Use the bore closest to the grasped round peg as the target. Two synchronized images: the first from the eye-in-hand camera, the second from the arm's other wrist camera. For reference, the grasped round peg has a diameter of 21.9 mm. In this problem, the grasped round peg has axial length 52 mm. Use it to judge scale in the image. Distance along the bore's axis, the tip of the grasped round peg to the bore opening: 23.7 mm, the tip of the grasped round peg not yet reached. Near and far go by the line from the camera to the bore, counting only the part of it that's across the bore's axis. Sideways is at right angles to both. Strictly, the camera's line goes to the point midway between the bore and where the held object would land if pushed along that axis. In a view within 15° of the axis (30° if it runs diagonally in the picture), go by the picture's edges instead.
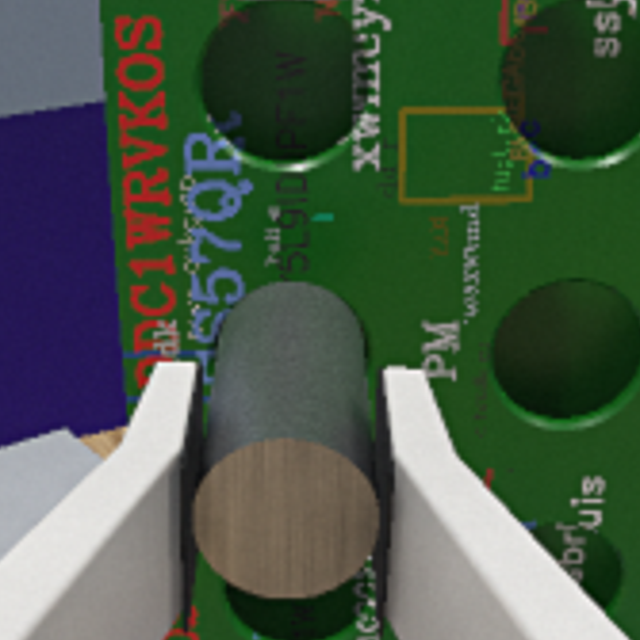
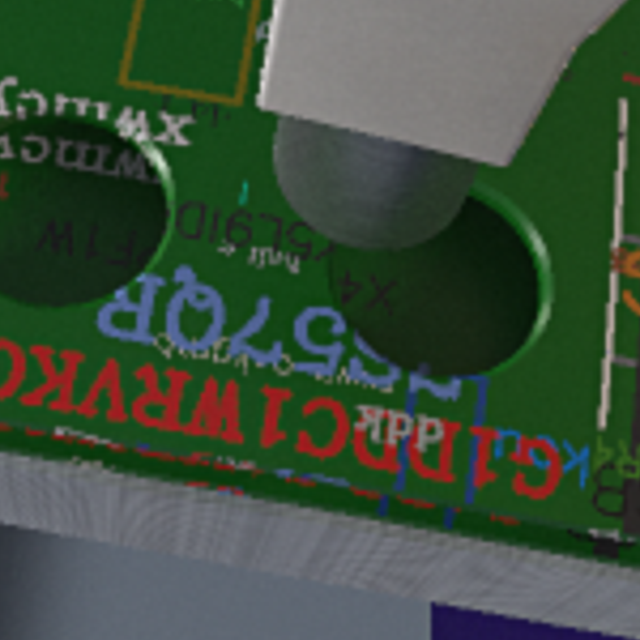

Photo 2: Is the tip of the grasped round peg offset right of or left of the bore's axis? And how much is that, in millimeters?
12 mm left
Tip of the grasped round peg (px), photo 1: (291, 349)
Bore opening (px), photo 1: (290, 361)
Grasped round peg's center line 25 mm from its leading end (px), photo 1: (288, 421)
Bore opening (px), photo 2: (441, 273)
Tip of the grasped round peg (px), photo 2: (372, 160)
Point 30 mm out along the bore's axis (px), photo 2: (497, 161)
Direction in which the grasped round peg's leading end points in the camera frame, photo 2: [0.01, 0.26, 0.97]
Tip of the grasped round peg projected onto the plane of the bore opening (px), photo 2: (342, 249)
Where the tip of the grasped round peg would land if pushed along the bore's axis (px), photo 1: (292, 292)
